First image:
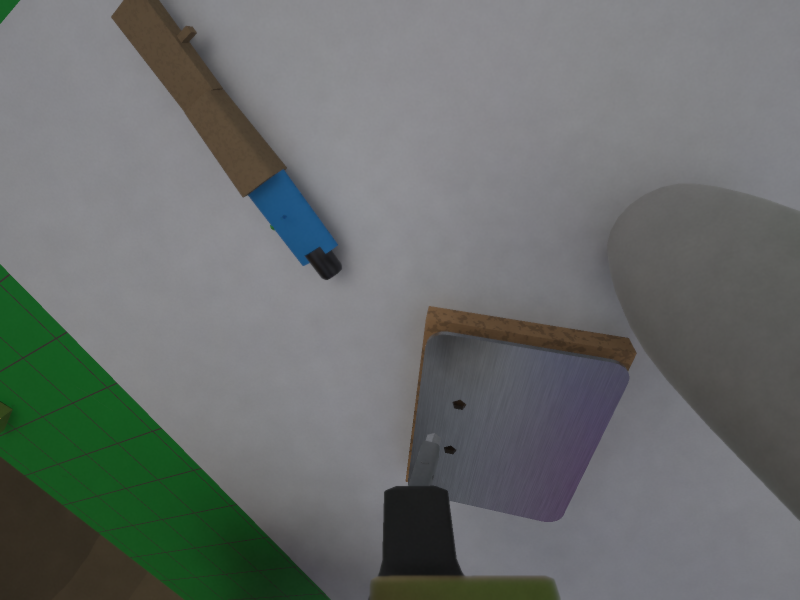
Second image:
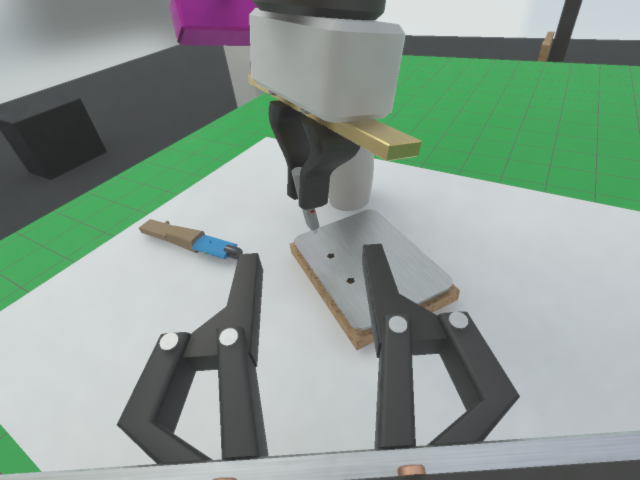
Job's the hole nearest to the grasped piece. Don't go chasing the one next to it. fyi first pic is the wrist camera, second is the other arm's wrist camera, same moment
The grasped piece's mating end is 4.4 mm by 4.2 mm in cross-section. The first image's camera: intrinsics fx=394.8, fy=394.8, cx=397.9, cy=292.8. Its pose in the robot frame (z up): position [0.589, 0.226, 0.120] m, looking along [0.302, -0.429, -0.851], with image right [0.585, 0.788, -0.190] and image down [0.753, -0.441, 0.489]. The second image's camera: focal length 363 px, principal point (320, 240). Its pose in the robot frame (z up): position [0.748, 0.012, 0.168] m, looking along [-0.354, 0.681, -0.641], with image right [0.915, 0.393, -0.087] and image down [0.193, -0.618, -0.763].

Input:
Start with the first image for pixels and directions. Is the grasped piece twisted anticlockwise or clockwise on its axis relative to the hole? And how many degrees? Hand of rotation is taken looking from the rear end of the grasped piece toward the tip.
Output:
anticlockwise, 4.0°
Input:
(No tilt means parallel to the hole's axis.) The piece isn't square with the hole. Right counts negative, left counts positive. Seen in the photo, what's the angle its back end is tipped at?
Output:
6.7°
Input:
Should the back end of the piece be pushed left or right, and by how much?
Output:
Right, 6.7°
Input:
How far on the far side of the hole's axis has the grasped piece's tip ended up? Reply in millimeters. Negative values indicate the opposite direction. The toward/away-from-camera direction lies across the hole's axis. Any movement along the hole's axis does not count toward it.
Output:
-4.2
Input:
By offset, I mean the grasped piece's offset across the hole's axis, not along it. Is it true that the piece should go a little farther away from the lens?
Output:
Yes
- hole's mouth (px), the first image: (459, 404)
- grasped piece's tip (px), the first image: (434, 437)
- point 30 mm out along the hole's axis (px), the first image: (453, 478)
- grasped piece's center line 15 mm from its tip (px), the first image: (422, 478)
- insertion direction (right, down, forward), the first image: [0.19, -0.49, 0.85]
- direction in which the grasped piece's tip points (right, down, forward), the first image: [0.30, -0.48, 0.82]
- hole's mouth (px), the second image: (330, 255)
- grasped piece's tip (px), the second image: (314, 231)
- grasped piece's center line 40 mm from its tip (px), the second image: (299, 176)
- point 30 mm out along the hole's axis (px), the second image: (327, 217)
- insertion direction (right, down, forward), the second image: [0.09, 0.76, 0.64]
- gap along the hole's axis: 19.9 mm
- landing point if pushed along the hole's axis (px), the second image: (317, 256)
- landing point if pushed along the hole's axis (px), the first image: (440, 393)
